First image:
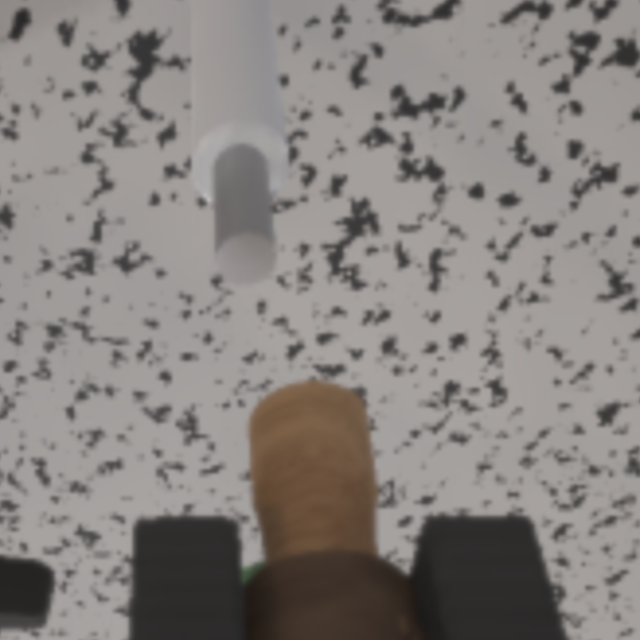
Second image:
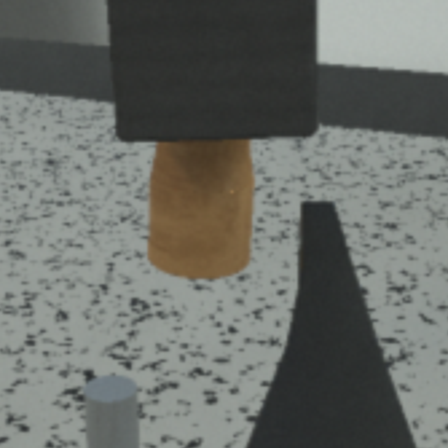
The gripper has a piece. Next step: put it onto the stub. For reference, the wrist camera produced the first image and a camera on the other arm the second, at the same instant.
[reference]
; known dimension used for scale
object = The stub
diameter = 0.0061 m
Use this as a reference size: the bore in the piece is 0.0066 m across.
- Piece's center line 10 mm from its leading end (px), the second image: [202, 176]
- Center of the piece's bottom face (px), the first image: [307, 421]
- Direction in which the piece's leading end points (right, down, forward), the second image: [-0.04, 0.95, 0.31]
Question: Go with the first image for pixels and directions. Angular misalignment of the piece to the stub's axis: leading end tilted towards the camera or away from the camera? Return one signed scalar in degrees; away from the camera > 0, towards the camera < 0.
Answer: -3.2
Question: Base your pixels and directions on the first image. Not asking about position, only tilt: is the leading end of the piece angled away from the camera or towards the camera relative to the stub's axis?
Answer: Towards
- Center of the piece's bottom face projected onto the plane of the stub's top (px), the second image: [201, 363]
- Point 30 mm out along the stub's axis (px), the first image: [259, 470]
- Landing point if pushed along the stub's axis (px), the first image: [298, 338]
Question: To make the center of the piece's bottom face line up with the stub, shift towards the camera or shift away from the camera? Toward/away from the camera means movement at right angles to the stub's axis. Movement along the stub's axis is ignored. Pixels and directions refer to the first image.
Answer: Towards
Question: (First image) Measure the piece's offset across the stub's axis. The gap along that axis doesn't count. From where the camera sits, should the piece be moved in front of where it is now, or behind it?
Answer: in front
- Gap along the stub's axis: 13.2 mm
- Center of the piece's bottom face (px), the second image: [198, 259]
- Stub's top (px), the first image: [245, 259]
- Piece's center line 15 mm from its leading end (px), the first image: [318, 539]
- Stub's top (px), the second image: [110, 388]
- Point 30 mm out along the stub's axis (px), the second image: [97, 132]
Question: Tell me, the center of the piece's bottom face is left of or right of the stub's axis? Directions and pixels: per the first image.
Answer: Right
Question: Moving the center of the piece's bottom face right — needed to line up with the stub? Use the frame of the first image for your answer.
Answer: No
